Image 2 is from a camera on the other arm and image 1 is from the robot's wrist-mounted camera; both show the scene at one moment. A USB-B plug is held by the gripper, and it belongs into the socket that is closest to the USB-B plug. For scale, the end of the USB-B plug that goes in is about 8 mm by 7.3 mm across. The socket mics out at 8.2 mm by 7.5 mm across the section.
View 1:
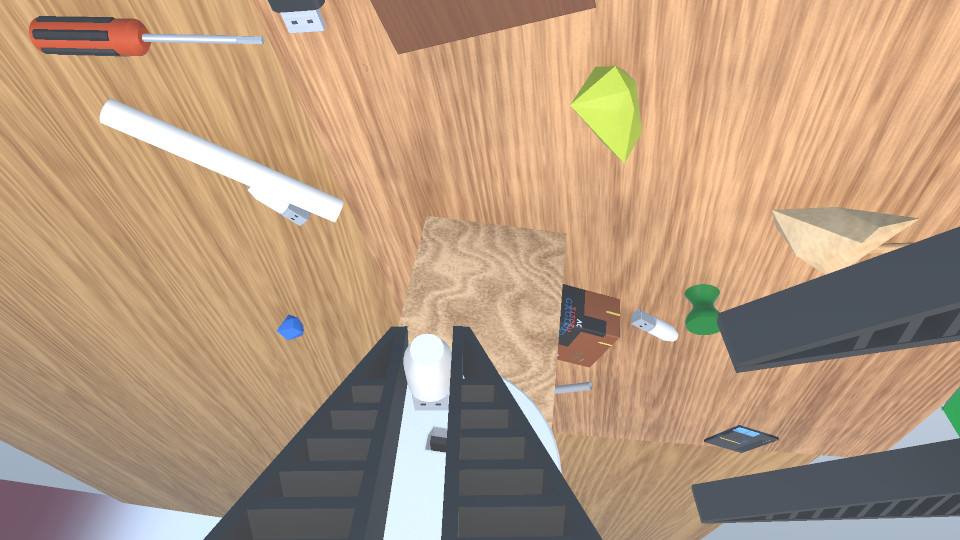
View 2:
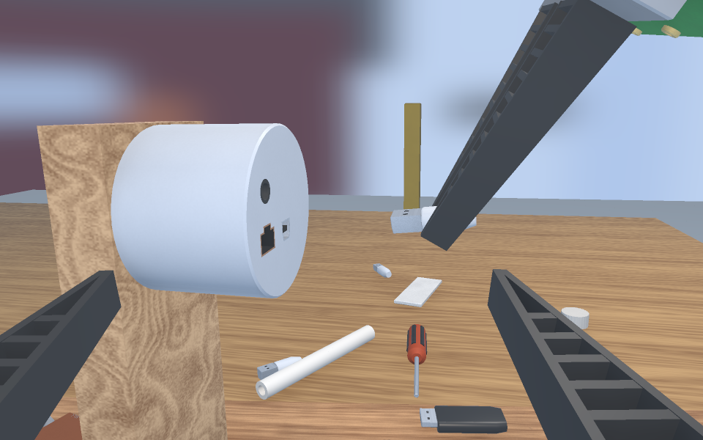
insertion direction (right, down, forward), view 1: [-0.03, 0.58, 0.82]

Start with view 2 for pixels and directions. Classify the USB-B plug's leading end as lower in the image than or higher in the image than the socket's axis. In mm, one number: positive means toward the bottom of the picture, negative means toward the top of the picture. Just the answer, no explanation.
-4.5

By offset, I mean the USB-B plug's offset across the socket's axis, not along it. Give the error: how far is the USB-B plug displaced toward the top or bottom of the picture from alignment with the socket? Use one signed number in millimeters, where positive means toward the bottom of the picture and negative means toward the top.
-4.5 mm
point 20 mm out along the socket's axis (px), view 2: (332, 231)
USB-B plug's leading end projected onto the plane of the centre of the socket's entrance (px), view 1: (438, 454)
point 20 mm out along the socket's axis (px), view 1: (438, 415)
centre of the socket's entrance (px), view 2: (286, 229)
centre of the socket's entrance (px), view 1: (440, 439)
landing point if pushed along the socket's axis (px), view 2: (285, 218)

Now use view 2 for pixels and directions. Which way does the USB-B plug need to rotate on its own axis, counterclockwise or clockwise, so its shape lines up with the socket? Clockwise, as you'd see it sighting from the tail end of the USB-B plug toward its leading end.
clockwise

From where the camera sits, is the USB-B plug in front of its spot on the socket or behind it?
in front

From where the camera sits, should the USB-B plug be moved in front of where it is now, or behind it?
behind
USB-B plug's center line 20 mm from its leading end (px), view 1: (429, 369)

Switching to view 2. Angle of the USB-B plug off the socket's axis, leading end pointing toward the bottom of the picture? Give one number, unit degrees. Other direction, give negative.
+6

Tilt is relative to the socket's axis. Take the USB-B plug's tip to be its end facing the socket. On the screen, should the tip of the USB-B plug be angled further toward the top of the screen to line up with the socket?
Yes
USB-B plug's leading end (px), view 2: (392, 222)
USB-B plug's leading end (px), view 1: (432, 396)
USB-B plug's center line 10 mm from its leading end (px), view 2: (418, 220)
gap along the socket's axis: 45.1 mm

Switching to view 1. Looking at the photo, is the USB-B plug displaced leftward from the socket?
Yes

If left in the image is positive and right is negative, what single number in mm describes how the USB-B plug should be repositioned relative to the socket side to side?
-1.0 mm
